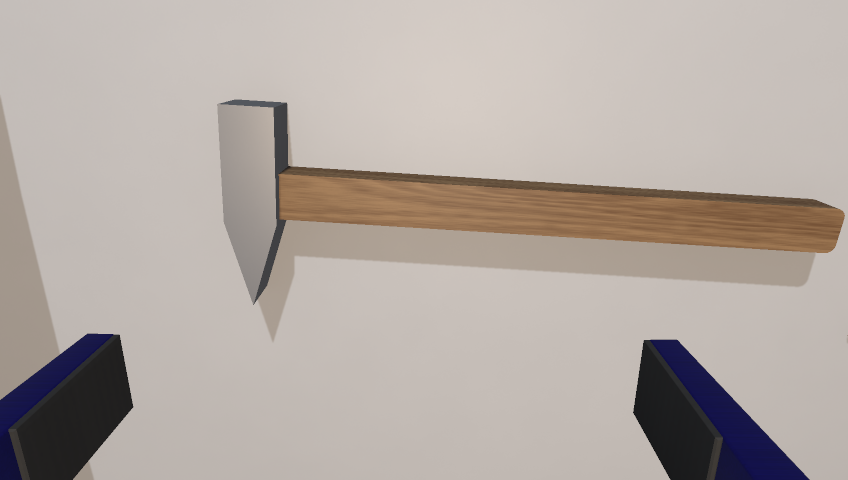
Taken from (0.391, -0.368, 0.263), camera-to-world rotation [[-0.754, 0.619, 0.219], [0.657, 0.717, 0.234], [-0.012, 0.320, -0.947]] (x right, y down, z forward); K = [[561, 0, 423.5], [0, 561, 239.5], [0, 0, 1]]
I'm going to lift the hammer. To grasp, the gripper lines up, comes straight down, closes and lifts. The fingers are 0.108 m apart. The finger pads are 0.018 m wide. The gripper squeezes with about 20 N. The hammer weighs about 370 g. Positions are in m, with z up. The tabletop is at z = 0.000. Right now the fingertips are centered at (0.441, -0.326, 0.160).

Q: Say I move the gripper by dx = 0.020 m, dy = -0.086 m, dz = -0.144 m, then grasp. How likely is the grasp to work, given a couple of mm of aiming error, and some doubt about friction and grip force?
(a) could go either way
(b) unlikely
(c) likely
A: a

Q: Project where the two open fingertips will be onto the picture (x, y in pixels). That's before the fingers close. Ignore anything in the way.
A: (114, 82) and (366, 83)

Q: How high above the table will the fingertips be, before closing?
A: 0.016 m

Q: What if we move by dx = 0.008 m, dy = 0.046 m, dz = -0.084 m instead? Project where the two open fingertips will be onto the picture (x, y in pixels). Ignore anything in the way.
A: (323, 342) and (610, 345)

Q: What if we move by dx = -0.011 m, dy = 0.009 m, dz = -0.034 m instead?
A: (243, 301) and (646, 304)
